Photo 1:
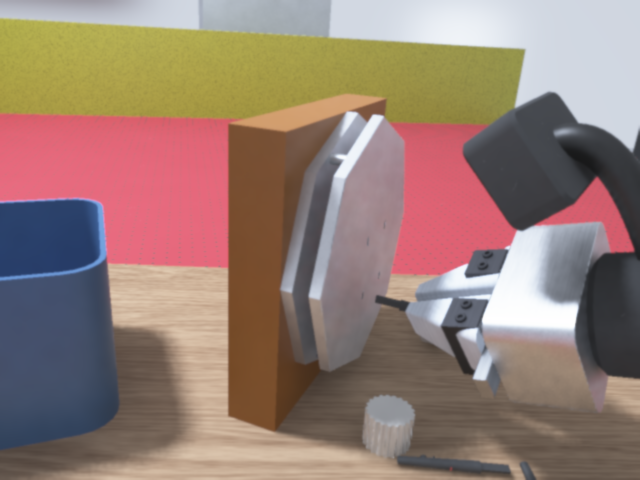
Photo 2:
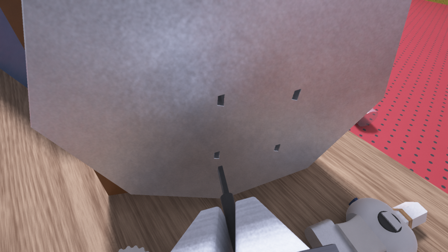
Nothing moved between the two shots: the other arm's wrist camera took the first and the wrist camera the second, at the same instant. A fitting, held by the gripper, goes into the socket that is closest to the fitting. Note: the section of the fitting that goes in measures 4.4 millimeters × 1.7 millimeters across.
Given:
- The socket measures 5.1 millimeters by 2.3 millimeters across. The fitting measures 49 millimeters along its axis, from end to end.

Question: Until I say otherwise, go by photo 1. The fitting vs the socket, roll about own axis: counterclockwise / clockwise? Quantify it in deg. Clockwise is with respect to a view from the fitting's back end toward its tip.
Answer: Unclear from this view: probably between 5° clockwise and 23° counterclockwise. I'd look again from closer, or from another side.
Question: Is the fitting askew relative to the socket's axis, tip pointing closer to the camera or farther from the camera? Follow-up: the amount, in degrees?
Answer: 0°
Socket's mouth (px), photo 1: [362, 295]
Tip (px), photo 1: [375, 299]
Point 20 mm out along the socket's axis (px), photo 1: [400, 305]
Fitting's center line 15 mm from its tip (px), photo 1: [404, 306]
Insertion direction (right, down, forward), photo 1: [-0.92, -0.19, 0.34]
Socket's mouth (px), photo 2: [216, 155]
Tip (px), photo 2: [219, 168]
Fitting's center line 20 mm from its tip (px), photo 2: [231, 214]
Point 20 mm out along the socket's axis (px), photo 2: [226, 196]
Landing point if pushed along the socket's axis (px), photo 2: [216, 155]
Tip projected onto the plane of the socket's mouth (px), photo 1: [362, 296]
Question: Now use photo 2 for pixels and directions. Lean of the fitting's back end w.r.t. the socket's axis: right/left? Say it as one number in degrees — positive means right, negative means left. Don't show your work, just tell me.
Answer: 0
